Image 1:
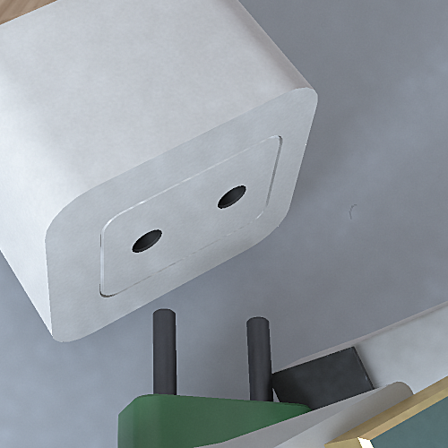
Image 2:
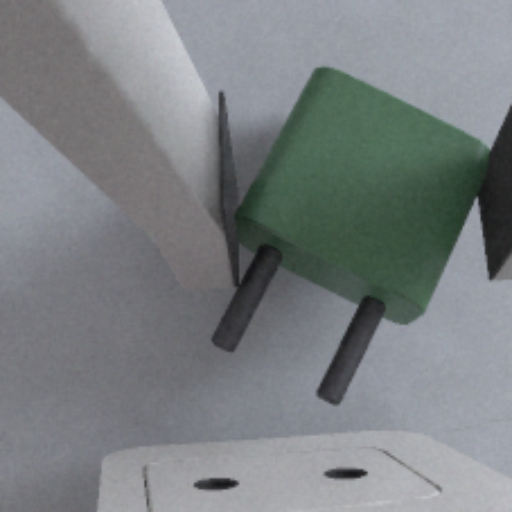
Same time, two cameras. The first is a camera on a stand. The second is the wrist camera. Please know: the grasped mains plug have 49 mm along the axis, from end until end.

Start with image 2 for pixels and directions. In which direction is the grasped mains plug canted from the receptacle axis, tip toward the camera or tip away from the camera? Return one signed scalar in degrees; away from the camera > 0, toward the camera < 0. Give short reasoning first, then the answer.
If it were straight, the grasped mains plug would be seen about 82° from end-on
It's seen about 96° from end-on
Its rear end leans 96 - 82 = 14° away from the camera, so its tip points toward the camera
Final answer: -14
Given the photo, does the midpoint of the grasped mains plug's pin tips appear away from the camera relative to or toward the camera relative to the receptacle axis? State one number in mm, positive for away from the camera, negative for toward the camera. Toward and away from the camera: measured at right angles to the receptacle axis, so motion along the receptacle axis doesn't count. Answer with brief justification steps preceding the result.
Image 2: tip at (274, 374), receptacle at (281, 479)
Image 1: tip at (211, 315), receptacle at (190, 218)
Let g be the gap along the axis, d the offset away from image 2's camera, and s the offset to the right in image 2
s ≈ -0.8 mm
In image 2 it looks 16.8 mm out along the axis: 0.96 g + 0.27 d = 16.8
In image 1 it looks -7.6 mm across the axis (right is positive): -0.52 d - 0.85 s = -7.6
Solving: g = 13.0 mm, d = 15.9 mm
Final answer: 15.9
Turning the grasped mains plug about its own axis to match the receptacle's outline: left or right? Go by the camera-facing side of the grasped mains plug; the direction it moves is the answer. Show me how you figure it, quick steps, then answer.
Across its tip, its midline runs from (210, 341) to (338, 406)
Matched to the receptacle, that would run from (210, 340) to (335, 406)
So it's rolled about 12° left
Final answer: Right
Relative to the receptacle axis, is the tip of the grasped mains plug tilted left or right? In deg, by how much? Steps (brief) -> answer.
Tip at (274, 374)
30 mm back along its center line: (353, 215)
If it were straight, that would be at (267, 187)
The difference has a component of 87.2 px right
At about 6.08 px/mm, that's 87.2 / 6.08 = 14.3 mm
Its rear end leans asin(14.3 / 30) = 28° that way, so its tip points left
Final answer: Left, 28°
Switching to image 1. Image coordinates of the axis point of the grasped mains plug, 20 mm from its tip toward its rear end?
(214, 419)
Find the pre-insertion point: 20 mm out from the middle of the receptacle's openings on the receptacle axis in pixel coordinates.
(250, 302)
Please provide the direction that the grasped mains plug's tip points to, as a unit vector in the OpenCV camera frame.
[0.00, -0.88, 0.47]
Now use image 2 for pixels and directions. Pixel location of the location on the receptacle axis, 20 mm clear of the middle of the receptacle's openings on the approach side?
(278, 340)
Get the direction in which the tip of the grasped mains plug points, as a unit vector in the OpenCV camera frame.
[-0.46, 0.88, -0.15]
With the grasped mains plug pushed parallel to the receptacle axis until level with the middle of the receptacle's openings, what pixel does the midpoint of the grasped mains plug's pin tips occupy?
(276, 453)
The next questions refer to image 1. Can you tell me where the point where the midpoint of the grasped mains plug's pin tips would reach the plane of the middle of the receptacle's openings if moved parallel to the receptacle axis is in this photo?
(175, 263)
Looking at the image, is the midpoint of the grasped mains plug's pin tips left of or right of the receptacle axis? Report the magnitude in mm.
Left, 7.3 mm
